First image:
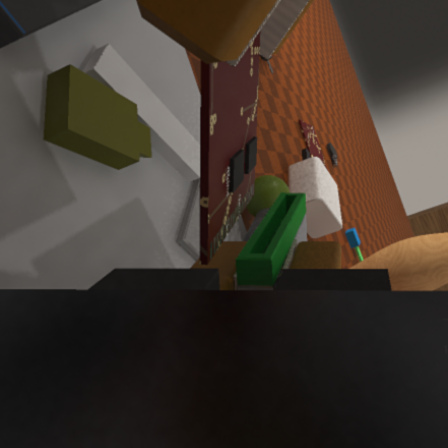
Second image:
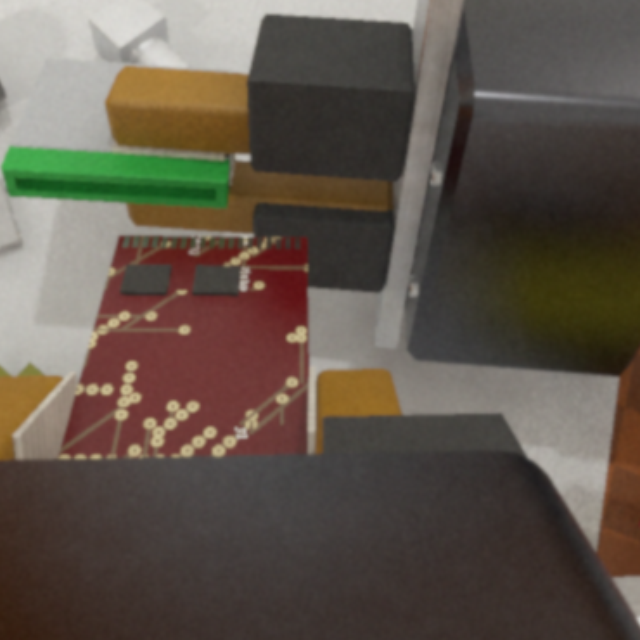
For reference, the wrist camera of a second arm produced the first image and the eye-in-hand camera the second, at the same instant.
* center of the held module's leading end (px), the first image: x=231, y=223
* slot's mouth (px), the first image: x=276, y=219
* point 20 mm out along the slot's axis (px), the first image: x=273, y=151
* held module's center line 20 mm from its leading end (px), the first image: x=234, y=140
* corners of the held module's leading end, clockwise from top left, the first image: x=248, y=194, x=254, y=195, x=207, y=265, x=199, y=264
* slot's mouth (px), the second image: x=116, y=189
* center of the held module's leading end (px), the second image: x=213, y=238
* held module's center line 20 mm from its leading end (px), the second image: x=204, y=308
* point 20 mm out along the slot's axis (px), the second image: x=98, y=261
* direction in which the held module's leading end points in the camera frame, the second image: [-0.01, -0.64, 0.76]
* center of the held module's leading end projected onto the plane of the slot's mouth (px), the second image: x=216, y=212
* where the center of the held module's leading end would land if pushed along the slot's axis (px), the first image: x=234, y=253
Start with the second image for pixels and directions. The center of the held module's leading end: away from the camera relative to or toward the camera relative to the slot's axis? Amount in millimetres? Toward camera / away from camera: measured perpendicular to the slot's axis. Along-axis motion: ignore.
away, 1.7 mm
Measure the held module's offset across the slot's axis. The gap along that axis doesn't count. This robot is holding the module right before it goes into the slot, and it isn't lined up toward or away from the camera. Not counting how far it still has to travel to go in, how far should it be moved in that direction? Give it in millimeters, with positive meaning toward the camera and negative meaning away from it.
+1.7 mm
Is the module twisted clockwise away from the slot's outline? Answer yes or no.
No
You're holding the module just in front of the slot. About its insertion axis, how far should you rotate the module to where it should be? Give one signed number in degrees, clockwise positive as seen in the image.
+3°
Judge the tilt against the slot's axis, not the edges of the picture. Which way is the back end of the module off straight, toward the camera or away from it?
Toward the camera, by 5°.
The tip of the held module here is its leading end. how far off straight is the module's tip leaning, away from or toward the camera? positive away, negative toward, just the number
+5°
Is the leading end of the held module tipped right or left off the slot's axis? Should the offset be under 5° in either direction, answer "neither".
neither
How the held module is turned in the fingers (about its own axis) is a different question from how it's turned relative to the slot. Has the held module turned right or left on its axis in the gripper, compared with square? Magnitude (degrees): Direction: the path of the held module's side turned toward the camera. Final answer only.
right, 3°
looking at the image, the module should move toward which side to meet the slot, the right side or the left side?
the left side
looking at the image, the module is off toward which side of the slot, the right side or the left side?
the right side
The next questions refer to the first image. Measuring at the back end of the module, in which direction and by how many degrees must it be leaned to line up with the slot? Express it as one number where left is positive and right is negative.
+5°
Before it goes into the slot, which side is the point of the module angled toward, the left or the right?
It's angled toward the left.
